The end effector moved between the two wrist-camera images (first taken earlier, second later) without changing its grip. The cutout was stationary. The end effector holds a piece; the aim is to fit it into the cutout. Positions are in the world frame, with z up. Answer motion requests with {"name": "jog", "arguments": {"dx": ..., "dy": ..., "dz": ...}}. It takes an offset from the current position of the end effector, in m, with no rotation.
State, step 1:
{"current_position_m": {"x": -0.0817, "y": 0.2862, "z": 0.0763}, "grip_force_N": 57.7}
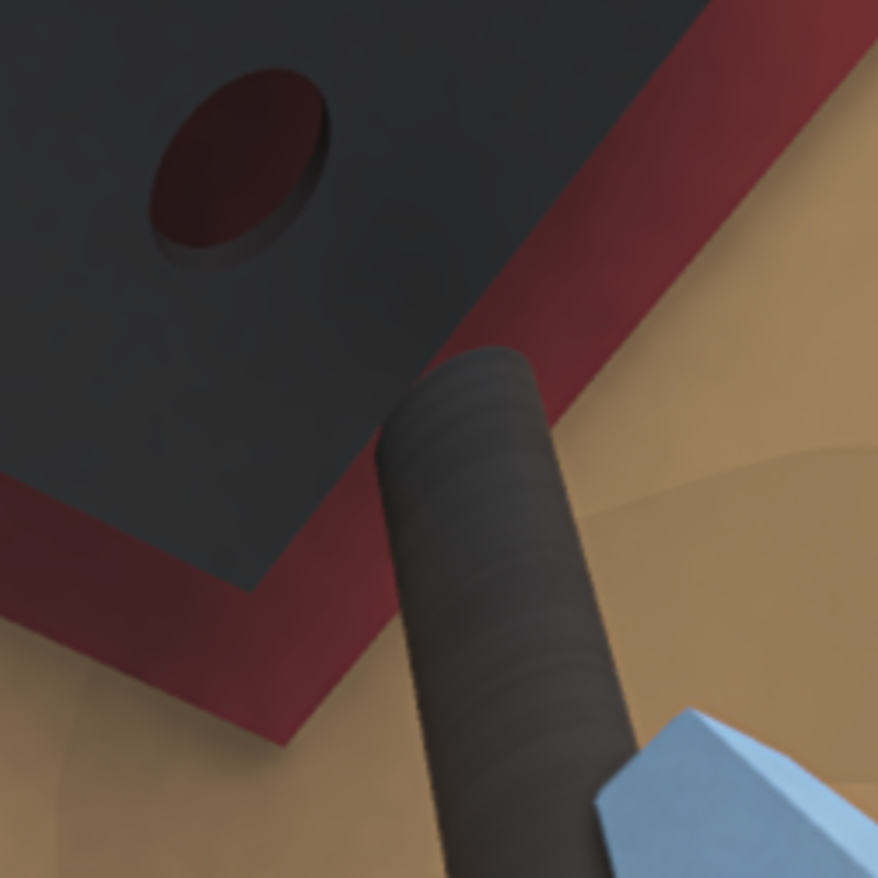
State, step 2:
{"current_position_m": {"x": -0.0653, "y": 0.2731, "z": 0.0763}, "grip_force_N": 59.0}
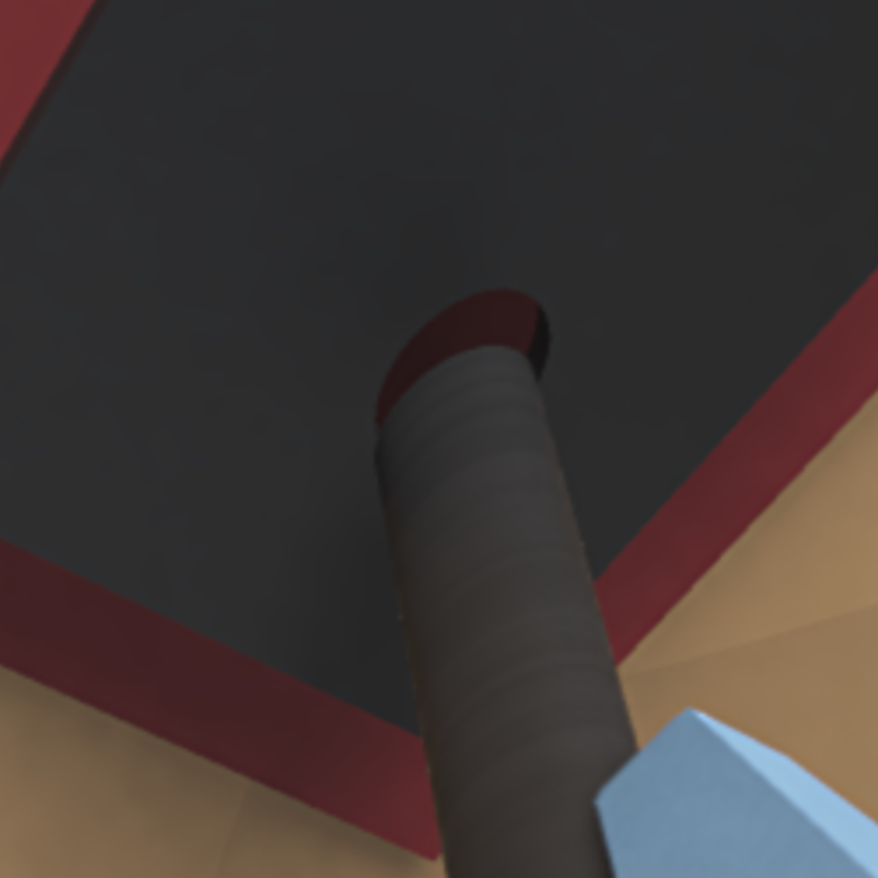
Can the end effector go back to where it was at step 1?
{"name": "jog", "arguments": {"dx": -0.0164, "dy": 0.0131, "dz": 0.0000}}
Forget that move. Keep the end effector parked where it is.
{"name": "jog", "arguments": {"dx": 0.0000, "dy": 0.0000, "dz": 0.0000}}
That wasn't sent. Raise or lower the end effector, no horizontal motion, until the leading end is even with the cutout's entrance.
{"name": "jog", "arguments": {"dx": 0.0000, "dy": 0.0000, "dz": -0.0080}}
